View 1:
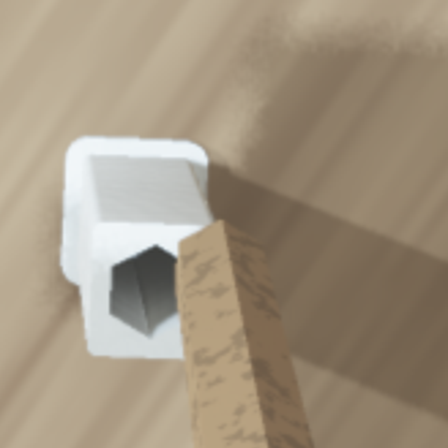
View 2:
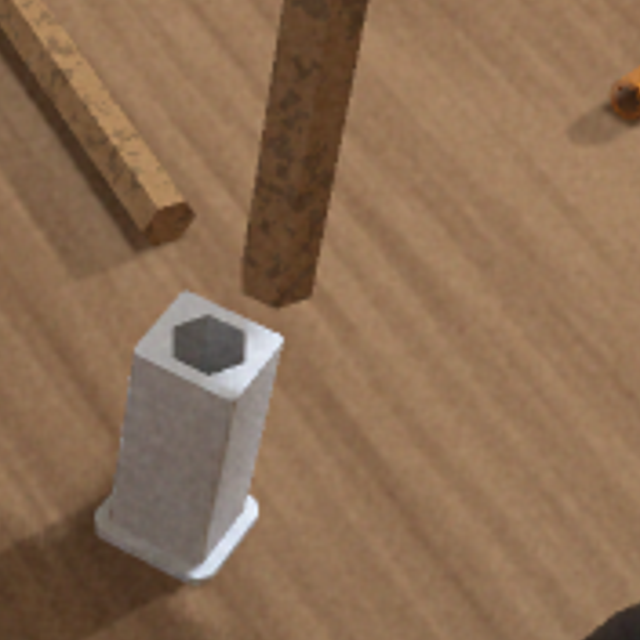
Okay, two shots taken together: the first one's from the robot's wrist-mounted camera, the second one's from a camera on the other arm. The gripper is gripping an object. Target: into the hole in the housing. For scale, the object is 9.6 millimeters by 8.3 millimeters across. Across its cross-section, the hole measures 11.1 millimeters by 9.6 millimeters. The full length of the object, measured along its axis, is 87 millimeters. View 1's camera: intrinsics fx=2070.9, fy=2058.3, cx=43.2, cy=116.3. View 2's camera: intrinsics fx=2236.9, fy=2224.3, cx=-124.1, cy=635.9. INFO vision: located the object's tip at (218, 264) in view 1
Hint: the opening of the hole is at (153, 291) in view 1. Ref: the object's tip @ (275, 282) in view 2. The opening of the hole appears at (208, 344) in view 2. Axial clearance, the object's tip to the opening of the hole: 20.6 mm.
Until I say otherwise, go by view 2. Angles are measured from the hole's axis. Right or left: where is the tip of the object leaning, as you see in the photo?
right
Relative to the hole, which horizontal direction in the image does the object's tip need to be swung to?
Left
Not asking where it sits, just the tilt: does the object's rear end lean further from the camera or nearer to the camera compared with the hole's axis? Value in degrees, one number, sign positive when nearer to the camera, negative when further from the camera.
-3.1
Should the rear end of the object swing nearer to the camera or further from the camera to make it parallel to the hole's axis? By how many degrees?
Nearer, 3.1°
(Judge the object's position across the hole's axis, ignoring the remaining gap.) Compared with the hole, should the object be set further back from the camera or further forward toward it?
Further back
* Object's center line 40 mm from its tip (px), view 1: (246, 415)
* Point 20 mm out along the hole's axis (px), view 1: (166, 346)
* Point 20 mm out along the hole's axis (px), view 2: (229, 234)
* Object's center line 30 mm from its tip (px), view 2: (311, 80)
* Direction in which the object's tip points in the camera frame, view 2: [0.01, 0.63, 0.78]
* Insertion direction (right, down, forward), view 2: [-0.01, 0.58, 0.81]
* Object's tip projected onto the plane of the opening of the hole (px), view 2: (251, 395)
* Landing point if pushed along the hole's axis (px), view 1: (200, 215)
